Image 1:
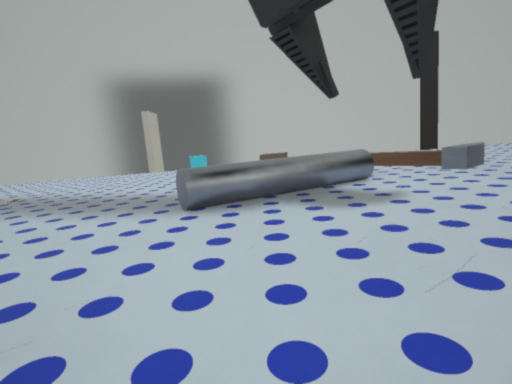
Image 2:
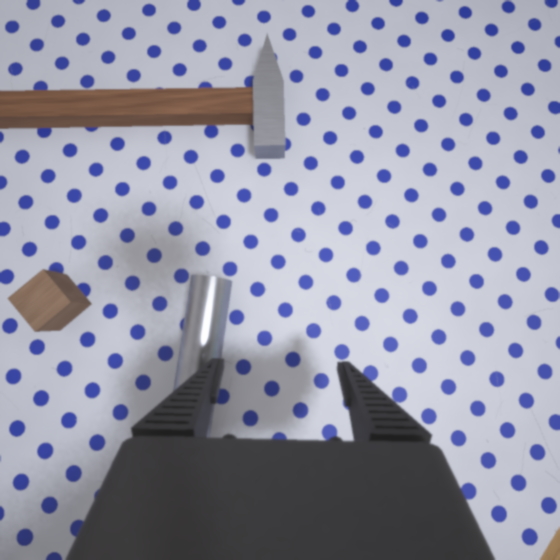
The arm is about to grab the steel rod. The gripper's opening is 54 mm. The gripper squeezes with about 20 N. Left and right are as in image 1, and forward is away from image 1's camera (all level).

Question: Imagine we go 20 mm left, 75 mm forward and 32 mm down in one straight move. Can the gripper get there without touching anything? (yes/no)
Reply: yes
